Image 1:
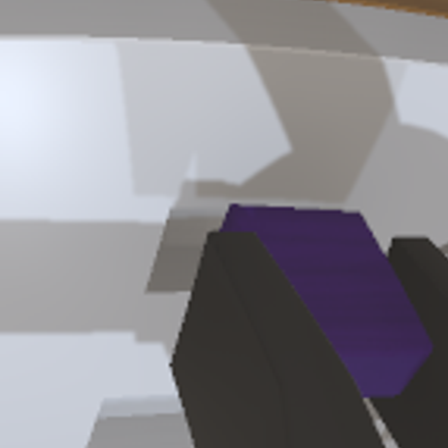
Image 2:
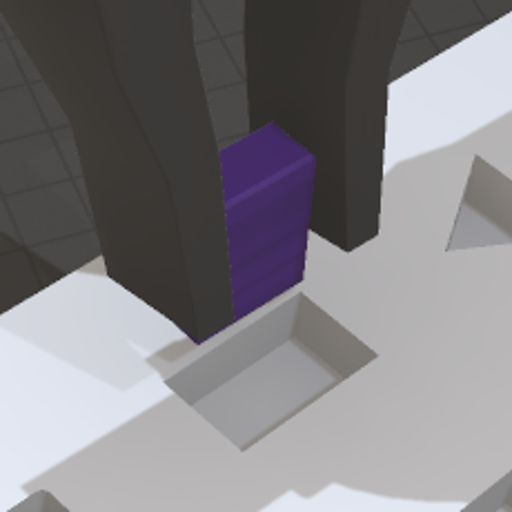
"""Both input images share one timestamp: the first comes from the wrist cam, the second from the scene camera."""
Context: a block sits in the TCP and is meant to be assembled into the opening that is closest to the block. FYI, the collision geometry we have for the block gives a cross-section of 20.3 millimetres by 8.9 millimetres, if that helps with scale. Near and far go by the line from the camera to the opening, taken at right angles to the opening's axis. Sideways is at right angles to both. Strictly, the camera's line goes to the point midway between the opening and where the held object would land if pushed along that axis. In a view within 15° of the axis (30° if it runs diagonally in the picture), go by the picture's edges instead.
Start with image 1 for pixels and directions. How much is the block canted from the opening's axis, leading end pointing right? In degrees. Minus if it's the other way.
1

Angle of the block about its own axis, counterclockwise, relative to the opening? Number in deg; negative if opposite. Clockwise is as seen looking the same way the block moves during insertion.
-2

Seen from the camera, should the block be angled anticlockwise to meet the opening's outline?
Yes

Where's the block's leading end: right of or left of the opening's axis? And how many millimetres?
right, 6.5 mm

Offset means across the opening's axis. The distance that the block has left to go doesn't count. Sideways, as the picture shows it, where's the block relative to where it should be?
Too far right

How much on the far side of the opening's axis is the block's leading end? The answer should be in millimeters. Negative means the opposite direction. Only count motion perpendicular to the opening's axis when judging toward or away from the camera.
-7.7

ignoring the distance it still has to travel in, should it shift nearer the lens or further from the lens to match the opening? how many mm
further from the lens, 7.7 mm
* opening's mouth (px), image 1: [245, 251]
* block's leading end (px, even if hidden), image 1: [285, 230]
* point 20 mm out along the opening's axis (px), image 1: [291, 360]
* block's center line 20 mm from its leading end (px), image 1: [339, 348]
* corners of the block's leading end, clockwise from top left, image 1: [231, 204], [353, 211], [332, 253], [213, 249]
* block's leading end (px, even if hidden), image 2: [231, 297]
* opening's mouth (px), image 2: [272, 368]
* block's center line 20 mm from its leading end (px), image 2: [236, 192]
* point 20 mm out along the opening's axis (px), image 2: [285, 270]
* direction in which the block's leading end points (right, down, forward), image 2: [-0.08, 0.52, 0.85]
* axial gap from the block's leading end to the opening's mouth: 6.3 mm
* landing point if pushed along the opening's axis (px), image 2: [228, 327]
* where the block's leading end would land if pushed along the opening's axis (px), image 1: [268, 198]

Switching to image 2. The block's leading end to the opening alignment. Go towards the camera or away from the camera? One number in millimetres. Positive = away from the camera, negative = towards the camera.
-7.1

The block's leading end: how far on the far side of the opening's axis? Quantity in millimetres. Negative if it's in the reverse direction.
7.1
